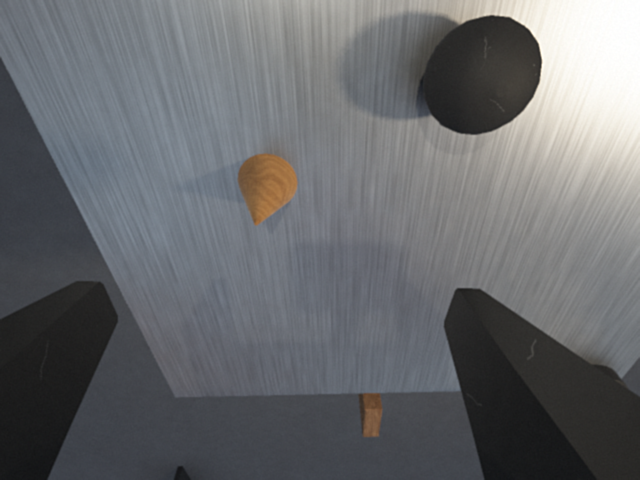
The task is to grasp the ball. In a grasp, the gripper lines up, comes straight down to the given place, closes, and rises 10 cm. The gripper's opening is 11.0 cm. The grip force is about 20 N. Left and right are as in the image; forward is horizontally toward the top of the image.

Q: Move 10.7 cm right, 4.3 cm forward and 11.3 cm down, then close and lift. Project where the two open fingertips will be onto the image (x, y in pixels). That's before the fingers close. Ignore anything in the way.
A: (395, 84) and (603, 90)

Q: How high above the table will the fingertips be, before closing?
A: 3.4 cm

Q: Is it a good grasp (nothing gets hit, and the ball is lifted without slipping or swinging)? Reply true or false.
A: true
